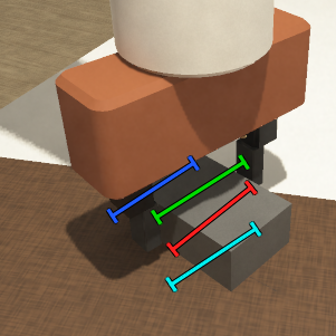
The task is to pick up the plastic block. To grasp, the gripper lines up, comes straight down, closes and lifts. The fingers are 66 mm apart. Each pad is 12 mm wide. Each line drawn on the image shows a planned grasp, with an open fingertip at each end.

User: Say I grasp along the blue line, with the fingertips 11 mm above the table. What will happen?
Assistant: It's held firmly, and lifts cleanly.
